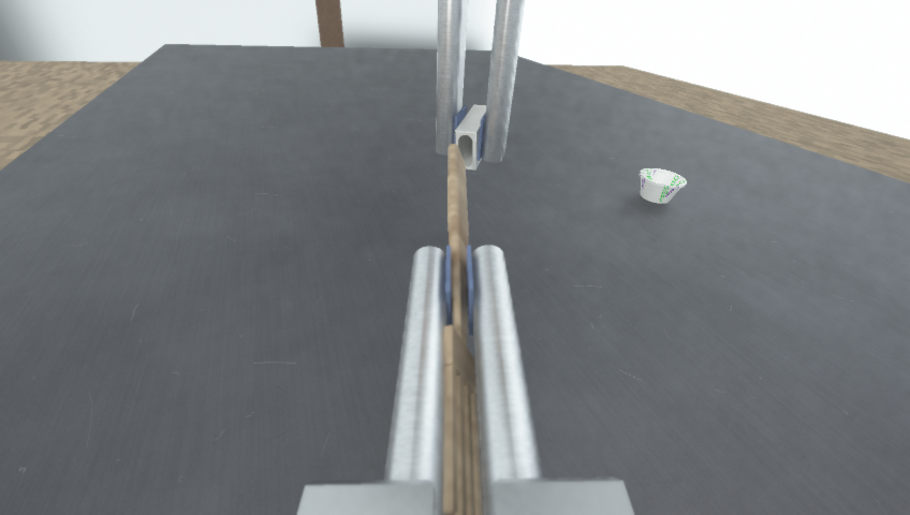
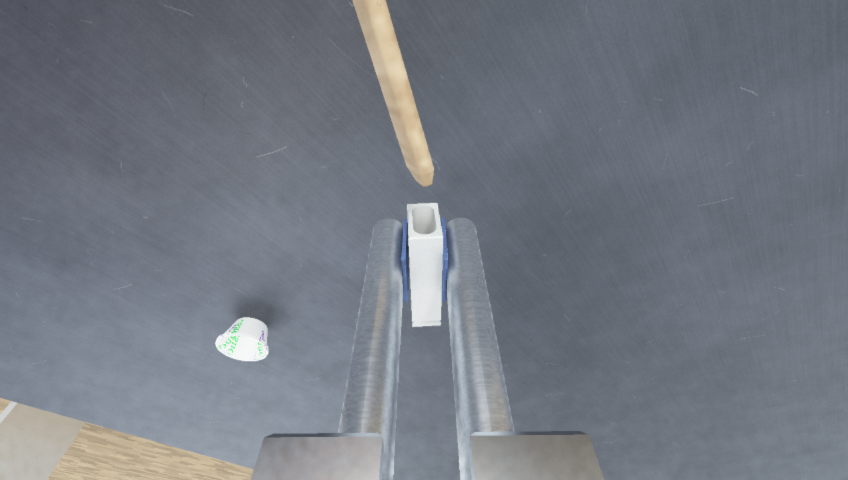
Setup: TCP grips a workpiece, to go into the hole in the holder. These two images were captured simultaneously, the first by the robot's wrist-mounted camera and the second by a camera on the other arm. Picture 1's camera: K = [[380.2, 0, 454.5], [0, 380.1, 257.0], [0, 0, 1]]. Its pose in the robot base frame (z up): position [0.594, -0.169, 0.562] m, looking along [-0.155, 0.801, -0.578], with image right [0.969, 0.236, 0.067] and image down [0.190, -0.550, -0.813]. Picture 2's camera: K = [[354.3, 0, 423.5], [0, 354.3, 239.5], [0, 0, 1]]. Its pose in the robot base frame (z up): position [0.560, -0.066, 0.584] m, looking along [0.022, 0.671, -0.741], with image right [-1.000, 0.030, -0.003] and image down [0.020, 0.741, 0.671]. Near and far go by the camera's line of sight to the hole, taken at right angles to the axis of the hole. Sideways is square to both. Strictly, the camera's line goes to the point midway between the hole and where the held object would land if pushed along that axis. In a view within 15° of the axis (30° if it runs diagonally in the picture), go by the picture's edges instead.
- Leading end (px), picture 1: (456, 151)
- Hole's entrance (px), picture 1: (465, 151)
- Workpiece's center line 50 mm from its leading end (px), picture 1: (458, 233)
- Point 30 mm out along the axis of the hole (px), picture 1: (447, 180)
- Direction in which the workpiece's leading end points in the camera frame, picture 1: [-0.01, -0.73, 0.68]
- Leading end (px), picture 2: (424, 181)
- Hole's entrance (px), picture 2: (423, 219)
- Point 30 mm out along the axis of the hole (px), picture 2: (422, 119)
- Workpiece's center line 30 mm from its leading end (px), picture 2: (385, 56)
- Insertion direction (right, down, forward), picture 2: [0.01, 0.79, 0.61]
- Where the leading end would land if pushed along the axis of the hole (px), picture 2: (424, 231)
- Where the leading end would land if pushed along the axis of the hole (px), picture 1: (465, 137)
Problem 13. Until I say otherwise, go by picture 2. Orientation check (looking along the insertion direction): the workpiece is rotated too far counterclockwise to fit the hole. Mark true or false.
True
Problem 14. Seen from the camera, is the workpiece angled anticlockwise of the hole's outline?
Yes
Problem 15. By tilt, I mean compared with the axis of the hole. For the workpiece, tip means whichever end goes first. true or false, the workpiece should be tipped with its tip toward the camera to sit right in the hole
false
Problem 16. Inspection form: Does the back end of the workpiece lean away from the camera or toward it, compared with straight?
The back end leans 8° away from the camera.
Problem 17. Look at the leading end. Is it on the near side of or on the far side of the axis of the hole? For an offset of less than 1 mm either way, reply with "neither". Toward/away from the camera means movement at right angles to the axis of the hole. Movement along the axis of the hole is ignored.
Near side
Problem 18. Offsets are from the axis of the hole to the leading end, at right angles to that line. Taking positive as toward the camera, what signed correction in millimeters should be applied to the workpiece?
-7 mm
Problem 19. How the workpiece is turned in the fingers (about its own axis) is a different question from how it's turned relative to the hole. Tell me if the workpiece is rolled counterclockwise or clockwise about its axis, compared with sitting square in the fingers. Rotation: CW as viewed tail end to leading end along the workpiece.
Counterclockwise
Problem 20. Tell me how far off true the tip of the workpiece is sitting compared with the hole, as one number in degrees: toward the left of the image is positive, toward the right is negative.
-16°
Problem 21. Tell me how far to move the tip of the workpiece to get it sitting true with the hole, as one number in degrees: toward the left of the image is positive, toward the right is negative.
16°
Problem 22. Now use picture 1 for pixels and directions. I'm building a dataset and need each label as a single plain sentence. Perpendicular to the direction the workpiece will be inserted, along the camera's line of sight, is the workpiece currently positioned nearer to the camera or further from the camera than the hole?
It is positioned nearer to the camera.
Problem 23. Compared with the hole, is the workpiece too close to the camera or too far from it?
Too close
